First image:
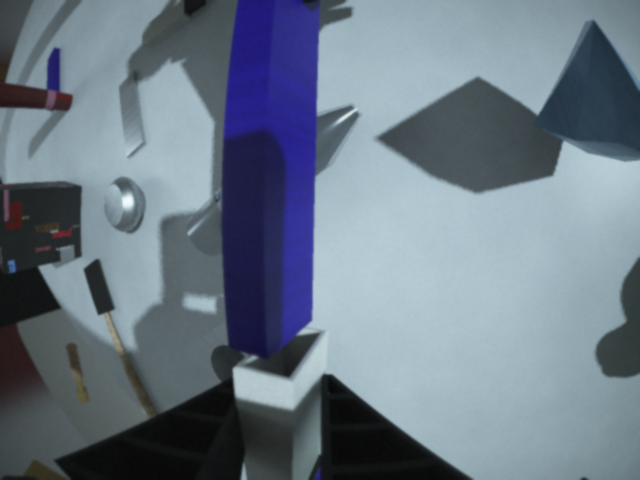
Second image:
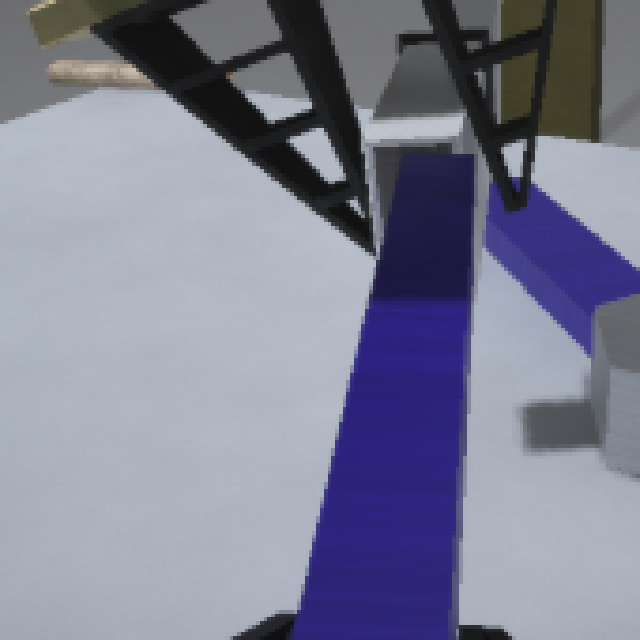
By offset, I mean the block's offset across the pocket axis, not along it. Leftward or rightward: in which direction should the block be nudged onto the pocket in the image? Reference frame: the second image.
Leftward
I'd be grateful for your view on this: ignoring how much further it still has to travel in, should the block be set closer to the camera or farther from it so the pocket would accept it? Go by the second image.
farther
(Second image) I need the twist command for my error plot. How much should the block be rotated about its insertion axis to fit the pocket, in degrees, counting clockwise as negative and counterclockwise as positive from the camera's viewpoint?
6°
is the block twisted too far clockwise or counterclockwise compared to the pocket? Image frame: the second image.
clockwise
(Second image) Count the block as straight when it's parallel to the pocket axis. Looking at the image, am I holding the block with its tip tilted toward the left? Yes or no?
Yes
